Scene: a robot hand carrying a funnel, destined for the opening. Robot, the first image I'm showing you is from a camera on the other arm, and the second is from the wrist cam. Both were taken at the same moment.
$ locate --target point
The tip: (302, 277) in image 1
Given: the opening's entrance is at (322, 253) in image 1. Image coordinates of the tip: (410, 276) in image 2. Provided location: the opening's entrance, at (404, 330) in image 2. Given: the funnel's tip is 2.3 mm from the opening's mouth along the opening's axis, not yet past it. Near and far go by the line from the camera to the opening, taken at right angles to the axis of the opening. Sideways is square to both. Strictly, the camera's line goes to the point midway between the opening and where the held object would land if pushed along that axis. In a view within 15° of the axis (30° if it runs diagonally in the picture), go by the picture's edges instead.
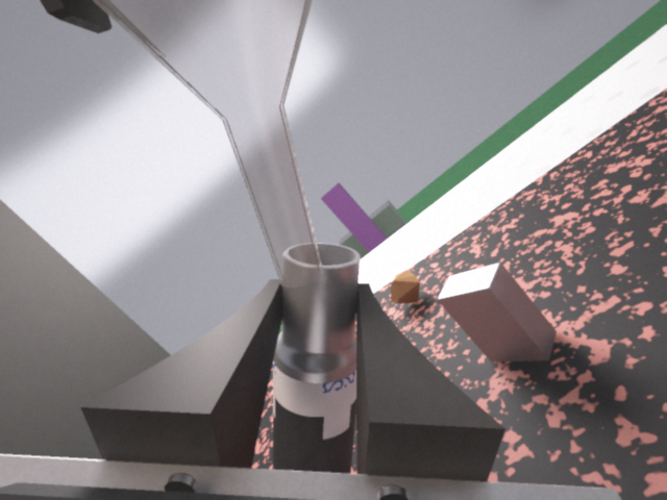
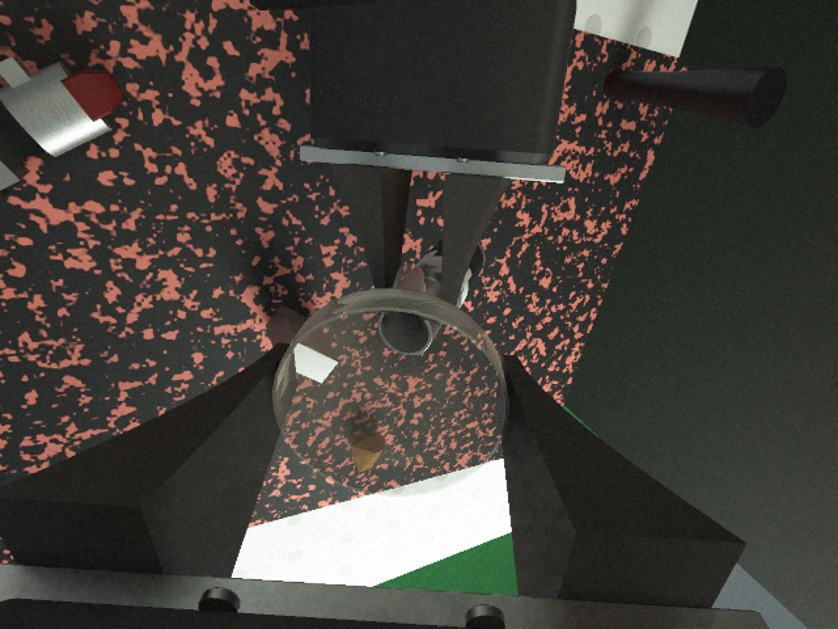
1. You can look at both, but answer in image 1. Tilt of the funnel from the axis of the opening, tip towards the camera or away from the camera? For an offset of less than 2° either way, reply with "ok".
ok
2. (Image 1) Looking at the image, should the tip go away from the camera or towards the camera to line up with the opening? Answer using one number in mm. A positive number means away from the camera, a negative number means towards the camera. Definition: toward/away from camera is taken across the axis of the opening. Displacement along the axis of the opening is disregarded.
26.8
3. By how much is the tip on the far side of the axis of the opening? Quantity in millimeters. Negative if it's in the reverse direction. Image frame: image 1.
-26.8
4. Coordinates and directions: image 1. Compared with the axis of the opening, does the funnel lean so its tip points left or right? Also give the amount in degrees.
16.9° right
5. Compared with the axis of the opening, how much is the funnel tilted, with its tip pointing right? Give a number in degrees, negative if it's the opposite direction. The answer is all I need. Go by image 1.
16.9
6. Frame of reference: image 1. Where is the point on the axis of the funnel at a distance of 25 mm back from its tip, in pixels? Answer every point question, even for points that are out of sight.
(273, 182)
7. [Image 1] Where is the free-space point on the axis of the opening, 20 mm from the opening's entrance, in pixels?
(324, 193)
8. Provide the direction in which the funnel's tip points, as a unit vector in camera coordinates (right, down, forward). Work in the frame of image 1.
[0.24, 0.92, 0.31]
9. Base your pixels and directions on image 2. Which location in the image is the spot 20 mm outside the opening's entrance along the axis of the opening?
(386, 354)
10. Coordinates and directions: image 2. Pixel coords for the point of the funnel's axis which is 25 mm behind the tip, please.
(406, 304)
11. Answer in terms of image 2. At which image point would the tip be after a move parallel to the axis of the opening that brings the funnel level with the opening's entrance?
(412, 274)
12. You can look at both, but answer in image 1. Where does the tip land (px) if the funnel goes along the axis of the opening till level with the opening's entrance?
(301, 285)
